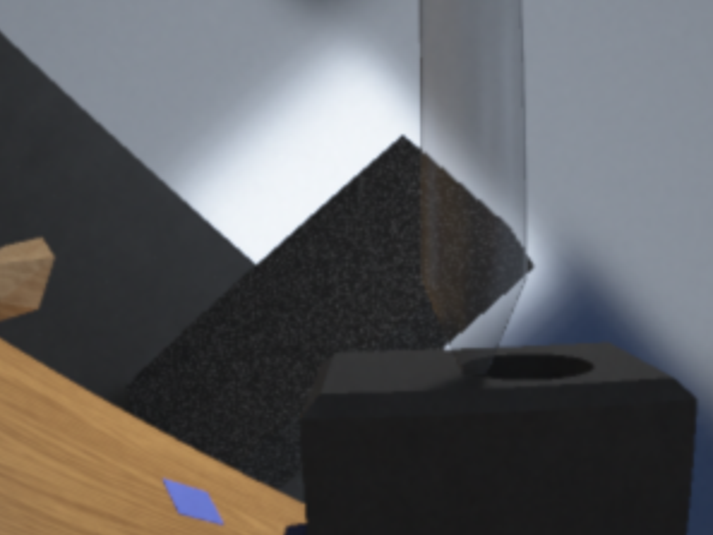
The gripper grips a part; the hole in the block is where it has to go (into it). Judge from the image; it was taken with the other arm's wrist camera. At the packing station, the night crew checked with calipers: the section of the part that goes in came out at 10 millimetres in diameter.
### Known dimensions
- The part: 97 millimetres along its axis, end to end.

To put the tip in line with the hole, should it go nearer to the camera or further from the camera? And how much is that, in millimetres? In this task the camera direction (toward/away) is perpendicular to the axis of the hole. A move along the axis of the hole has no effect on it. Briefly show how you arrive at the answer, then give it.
Tip at (473, 372), hole at (528, 365)
Gap along the axis ≈ 0.4 mm
Pushed straight in, it lands at (473, 376)
Its miss has a component of 9.7 px nearer to the camera
Scale that way ≈ 2.09 px/mm
Offset = 9.7 / 2.09 = 4.6 mm
Answer: 4.6 mm further

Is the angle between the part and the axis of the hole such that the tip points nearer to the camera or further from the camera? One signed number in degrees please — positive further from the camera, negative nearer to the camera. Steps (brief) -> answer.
If it were straight, the part would be seen about 78° from end-on
It's seen about 78° from end-on
Its tail end leans 78 - 78 = 0°
Answer: 0

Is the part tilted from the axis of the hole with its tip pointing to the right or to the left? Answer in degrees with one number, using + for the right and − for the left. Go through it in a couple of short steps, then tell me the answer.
Tip at (473, 372)
30 mm back along its center line: (471, 59)
If it were straight, that would be at (465, 59)
The difference has a component of 6.0 px to the right
At about 10.45 px/mm, that's 6.0 / 10.45 = 0.6 mm
Its tail end leans asin(0.6 / 30) = 1° that way, so its tip points to the left
Answer: -1

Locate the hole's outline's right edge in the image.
(594, 364)

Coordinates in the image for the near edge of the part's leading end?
(473, 374)

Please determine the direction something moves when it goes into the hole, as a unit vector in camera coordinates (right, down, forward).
[0.03, 1.00, 0.07]
